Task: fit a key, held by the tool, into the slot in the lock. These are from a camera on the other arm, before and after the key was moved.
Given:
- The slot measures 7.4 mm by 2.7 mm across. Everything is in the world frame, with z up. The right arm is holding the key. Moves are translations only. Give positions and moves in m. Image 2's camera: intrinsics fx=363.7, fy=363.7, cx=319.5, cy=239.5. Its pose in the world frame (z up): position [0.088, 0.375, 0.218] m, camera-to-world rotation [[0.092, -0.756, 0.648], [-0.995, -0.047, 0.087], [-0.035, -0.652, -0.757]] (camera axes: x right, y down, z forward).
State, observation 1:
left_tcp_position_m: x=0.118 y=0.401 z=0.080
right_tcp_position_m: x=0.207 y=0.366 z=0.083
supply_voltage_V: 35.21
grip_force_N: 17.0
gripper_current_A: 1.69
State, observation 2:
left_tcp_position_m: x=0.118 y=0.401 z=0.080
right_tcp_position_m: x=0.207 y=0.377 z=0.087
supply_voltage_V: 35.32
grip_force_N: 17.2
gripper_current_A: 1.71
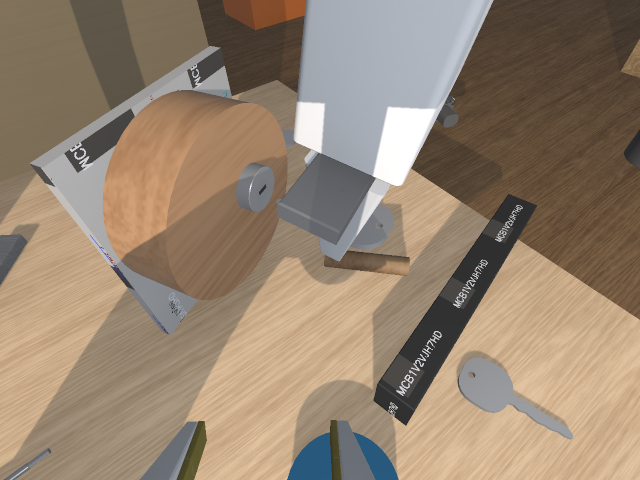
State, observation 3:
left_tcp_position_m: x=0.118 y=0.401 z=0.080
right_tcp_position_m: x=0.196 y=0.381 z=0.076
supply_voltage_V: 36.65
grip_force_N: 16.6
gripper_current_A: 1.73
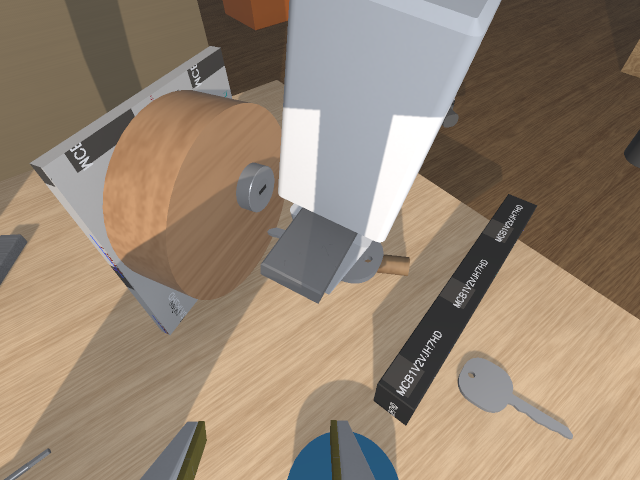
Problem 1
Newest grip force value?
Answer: 16.6 N

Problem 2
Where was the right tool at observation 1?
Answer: x=0.207 y=0.366 z=0.083

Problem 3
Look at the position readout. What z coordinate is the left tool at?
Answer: 0.080
